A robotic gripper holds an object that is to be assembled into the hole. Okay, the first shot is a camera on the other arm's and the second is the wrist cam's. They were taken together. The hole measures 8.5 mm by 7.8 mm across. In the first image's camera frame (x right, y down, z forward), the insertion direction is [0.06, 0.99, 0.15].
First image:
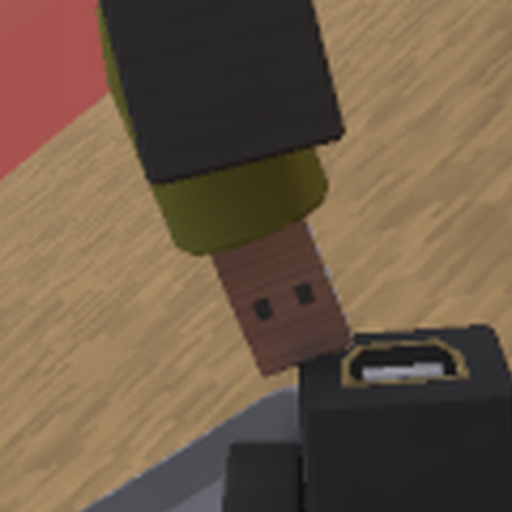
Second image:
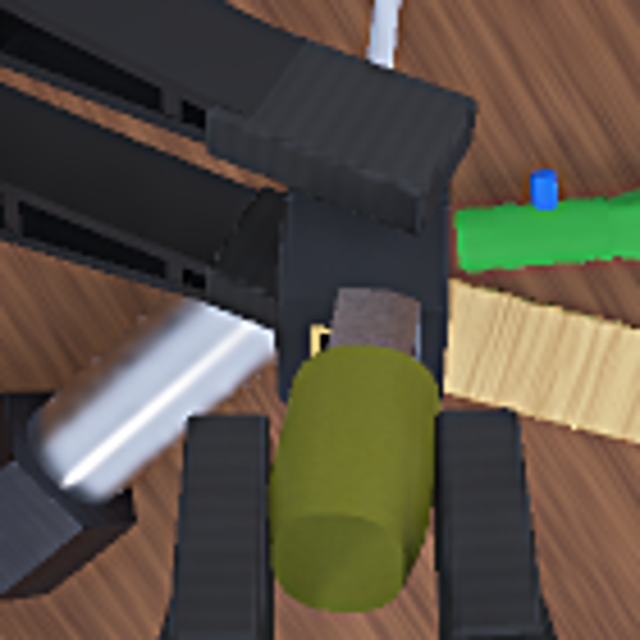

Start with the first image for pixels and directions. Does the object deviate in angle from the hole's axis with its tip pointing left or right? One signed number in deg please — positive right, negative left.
17
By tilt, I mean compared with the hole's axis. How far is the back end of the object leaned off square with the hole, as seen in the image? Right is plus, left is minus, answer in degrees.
-17°
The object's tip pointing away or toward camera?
away
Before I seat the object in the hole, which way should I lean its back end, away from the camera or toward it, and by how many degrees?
Away from the camera, by 4 degrees.
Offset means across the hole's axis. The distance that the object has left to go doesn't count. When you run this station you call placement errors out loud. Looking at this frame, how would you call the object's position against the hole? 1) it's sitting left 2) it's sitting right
1
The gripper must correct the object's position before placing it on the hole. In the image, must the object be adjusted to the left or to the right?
To the right
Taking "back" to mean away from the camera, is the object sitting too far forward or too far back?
too far back
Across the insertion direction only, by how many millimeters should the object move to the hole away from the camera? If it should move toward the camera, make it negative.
-1.7 mm
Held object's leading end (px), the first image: (306, 345)
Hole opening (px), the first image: (402, 362)
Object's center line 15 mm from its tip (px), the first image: (239, 183)
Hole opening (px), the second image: (360, 360)
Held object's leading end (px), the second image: (380, 324)
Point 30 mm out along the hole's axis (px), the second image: (343, 638)
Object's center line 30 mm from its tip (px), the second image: (342, 544)
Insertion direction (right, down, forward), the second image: [0.06, -0.63, 0.78]
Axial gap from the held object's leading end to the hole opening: 0.0014 m
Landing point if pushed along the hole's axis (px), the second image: (381, 312)
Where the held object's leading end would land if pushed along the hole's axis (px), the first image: (307, 361)
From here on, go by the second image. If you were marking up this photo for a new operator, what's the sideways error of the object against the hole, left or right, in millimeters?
Right, 1.7 mm
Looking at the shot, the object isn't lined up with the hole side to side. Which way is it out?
Right
